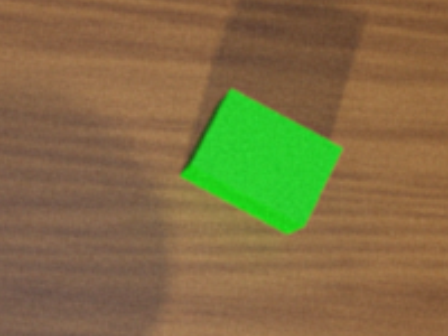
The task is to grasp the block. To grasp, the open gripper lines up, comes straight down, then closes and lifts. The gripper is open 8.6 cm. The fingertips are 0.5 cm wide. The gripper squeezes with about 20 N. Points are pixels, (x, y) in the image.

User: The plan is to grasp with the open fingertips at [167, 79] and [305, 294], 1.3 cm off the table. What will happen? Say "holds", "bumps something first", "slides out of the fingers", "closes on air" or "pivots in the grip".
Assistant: slides out of the fingers
